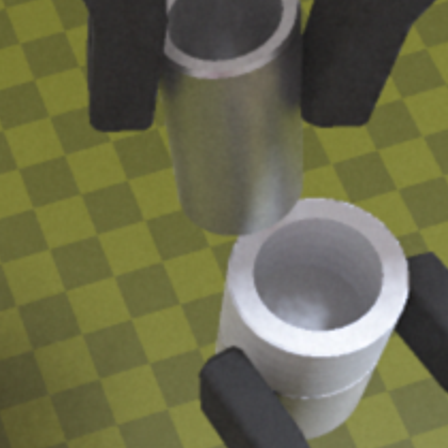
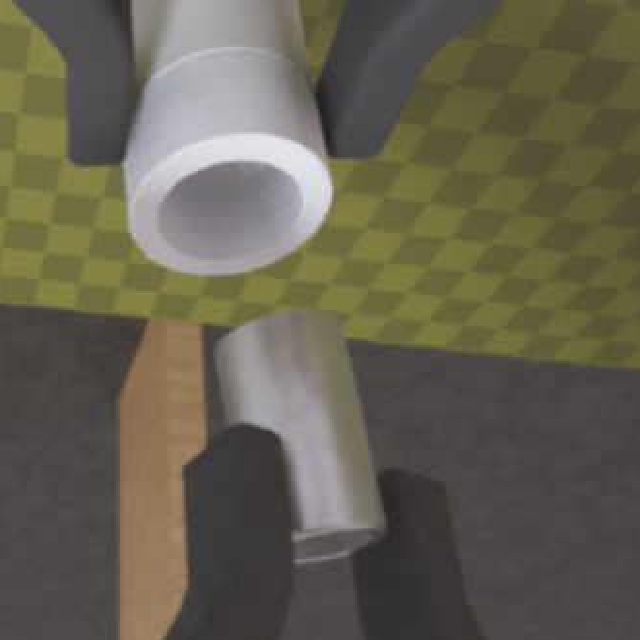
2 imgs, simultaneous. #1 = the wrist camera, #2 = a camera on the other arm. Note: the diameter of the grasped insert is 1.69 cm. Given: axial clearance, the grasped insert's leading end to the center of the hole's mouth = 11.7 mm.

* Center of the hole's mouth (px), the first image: x=317, y=273
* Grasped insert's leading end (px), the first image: x=239, y=184
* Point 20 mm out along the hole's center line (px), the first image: x=343, y=190
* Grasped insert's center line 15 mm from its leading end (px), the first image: x=232, y=104
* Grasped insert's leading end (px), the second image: x=277, y=341
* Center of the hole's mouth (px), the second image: x=228, y=213
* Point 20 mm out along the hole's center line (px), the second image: x=245, y=344
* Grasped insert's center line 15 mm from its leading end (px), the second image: x=298, y=446
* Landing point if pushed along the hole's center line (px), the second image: x=267, y=271
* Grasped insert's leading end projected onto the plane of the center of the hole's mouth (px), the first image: x=232, y=232
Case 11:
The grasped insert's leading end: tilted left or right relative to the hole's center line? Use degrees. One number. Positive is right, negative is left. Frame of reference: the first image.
9
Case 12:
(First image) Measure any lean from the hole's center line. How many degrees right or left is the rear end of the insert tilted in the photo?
9° left.
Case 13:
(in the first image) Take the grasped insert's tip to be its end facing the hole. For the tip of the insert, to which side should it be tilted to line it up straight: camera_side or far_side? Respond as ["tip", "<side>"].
["tip", "far_side"]
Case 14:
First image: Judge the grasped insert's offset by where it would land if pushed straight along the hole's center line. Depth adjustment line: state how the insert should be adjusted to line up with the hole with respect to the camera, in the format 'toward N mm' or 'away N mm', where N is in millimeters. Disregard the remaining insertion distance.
toward 4.2 mm
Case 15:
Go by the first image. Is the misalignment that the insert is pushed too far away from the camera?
Yes
